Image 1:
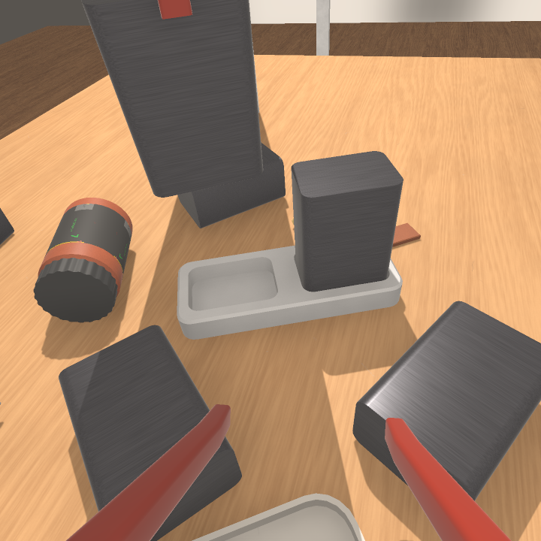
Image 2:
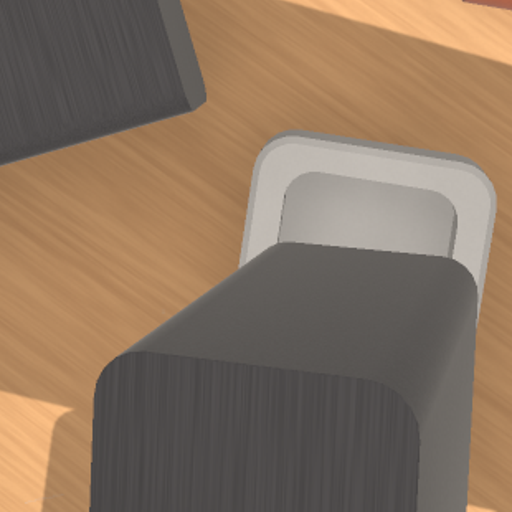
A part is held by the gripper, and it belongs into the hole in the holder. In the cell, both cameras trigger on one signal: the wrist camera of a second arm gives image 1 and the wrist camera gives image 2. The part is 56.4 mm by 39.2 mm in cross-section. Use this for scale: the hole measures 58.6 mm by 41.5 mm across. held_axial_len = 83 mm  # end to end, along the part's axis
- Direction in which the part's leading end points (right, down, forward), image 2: [0.32, -0.04, 0.95]
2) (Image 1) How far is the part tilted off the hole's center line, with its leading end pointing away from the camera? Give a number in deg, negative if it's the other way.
9
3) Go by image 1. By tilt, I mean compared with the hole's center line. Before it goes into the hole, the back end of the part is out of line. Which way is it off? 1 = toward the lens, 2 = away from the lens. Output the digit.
1
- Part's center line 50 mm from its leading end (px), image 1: (182, 67)
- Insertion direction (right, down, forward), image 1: [0.08, 0.72, 0.69]
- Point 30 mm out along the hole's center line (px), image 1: (224, 248)
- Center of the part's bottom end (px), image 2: (357, 406)
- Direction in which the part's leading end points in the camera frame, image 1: [0.05, 0.60, 0.80]
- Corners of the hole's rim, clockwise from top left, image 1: (188, 268), (270, 255), (279, 297), (188, 312)
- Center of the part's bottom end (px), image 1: (204, 163)
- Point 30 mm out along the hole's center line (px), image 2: (356, 331)
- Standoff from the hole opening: 88.2 mm
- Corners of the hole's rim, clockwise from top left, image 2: (288, 167), (462, 195), (423, 433), (253, 401)
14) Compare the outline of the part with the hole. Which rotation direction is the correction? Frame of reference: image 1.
Clockwise
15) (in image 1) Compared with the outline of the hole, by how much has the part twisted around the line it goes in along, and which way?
Anticlockwise, 6°.
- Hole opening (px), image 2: (356, 300)
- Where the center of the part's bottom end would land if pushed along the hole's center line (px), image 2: (357, 294)
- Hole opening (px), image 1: (231, 282)
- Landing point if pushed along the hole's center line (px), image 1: (229, 282)
